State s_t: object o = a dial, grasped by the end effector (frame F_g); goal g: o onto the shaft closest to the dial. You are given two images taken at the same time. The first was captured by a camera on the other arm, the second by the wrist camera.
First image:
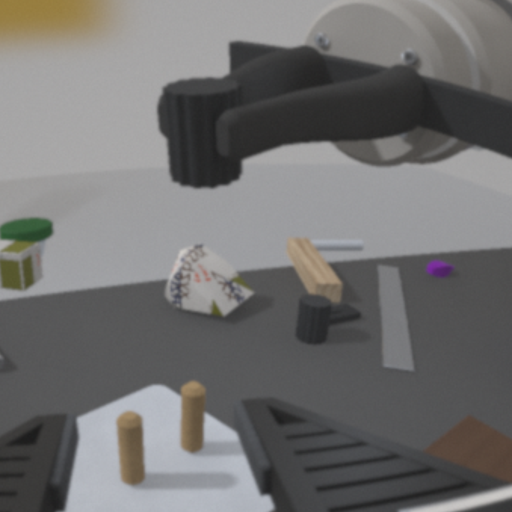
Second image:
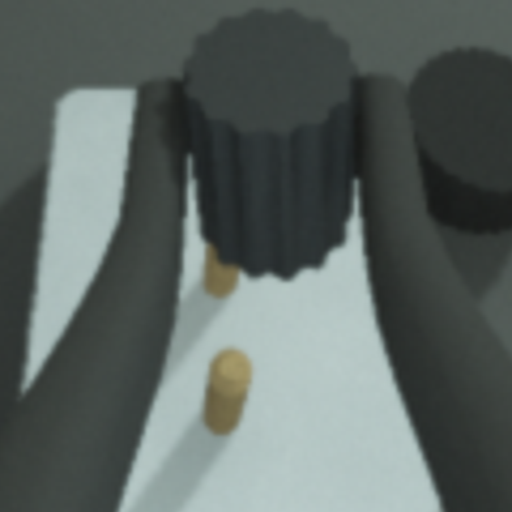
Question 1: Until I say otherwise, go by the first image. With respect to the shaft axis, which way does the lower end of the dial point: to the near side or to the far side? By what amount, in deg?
far side, 13°
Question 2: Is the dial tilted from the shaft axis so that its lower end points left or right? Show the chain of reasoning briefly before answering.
Lower end at (206, 174)
20 mm back along its center line: (201, 97)
If it were straight, that would be at (207, 95)
The difference has a component of 5.8 px left
At about 4.19 px/mm, that's 5.8 / 4.19 = 1.4 mm
Its back end leans asin(1.4 / 20) = 4° that way, so its lower end points right
Answer: right
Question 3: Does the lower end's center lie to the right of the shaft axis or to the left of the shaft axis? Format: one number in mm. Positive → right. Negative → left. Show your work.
Lower end at (206, 174), shaft at (193, 385)
Gap along the axis ≈ 60.9 mm
Pushed straight on, it lands at (200, 381)
Its miss has a component of 6.8 px right
Scale that way ≈ 3.4 px/mm
Offset = 6.8 / 3.4 = 2.0 mm
Answer: 2.0
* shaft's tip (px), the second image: (231, 367)
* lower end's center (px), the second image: (274, 210)
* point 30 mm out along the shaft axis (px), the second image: (248, 291)
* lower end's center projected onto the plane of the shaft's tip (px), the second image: (233, 388)
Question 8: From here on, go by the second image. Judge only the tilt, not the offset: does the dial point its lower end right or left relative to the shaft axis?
right
